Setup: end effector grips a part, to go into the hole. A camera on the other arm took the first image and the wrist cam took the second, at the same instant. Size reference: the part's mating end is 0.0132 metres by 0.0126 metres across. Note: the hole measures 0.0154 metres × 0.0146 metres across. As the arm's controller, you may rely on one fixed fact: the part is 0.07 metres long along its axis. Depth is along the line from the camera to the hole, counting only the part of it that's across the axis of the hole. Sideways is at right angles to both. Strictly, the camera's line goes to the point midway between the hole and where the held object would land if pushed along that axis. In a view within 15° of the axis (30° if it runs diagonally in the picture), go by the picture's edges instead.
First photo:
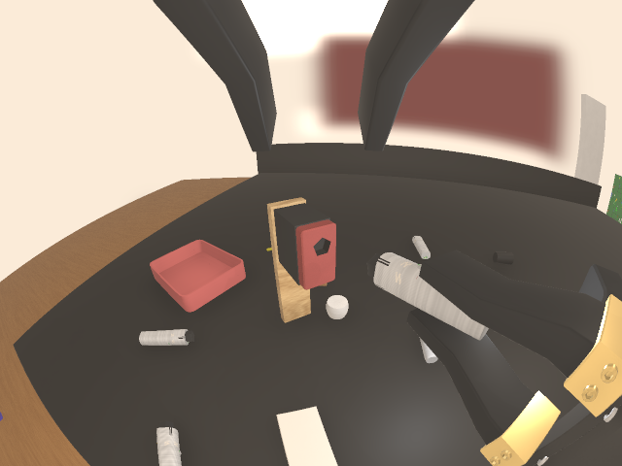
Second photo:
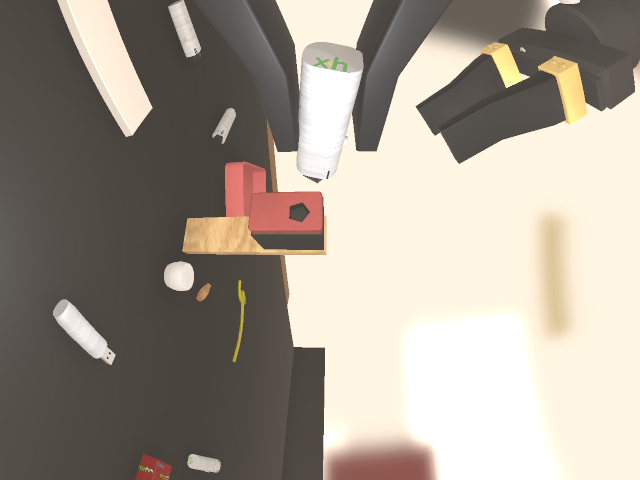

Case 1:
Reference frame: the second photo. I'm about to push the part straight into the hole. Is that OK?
No. Swing the part's back end 6° left and 4° away from the camera, pivoting on its tip. Twist it 11° counterclockwise, as seen from its back end. Shift the part 1.41 cm left and 0.36 cm away from the camera. Then slide it straight in.
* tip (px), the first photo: (374, 264)
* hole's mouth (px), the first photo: (322, 246)
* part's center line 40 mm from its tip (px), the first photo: (433, 293)
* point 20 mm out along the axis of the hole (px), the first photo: (337, 258)
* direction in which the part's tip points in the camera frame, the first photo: [-0.51, -0.25, 0.82]
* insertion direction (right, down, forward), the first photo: [-0.47, -0.37, 0.80]
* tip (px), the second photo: (315, 171)
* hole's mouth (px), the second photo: (298, 212)
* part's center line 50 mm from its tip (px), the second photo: (326, 102)
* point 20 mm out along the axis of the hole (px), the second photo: (295, 200)
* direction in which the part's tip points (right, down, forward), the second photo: [-0.08, 0.23, 0.97]
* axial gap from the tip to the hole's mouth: 5.59 cm
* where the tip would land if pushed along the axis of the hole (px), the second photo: (319, 213)
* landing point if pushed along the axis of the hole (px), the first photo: (323, 229)
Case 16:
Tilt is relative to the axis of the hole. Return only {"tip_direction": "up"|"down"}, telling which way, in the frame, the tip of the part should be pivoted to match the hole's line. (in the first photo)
{"tip_direction": "up"}
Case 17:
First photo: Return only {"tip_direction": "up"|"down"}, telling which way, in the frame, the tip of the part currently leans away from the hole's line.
{"tip_direction": "down"}
